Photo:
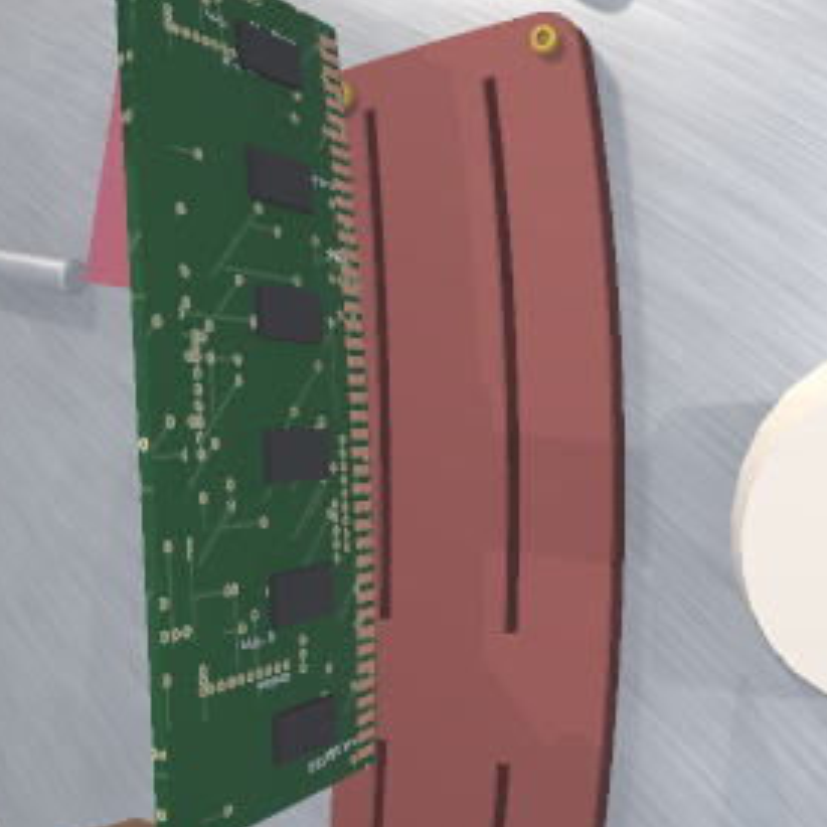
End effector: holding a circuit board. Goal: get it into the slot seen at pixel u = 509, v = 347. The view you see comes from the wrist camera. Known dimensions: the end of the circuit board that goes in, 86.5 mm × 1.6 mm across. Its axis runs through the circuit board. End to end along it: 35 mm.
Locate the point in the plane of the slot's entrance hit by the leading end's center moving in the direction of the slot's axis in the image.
[528, 405]

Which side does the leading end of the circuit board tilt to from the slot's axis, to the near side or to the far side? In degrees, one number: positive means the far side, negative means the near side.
+4

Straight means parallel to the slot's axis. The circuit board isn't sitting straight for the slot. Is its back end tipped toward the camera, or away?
Toward

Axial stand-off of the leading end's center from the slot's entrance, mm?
43.9 mm

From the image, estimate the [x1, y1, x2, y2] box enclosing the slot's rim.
[484, 87, 515, 623]

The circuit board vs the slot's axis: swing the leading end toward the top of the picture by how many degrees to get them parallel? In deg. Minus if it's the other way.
-1

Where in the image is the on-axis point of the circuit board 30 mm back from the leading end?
[183, 378]

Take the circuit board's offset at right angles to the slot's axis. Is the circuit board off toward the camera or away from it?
toward

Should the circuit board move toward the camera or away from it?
away

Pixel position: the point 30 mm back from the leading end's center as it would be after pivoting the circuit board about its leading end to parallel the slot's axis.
[167, 369]

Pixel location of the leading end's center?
[361, 387]
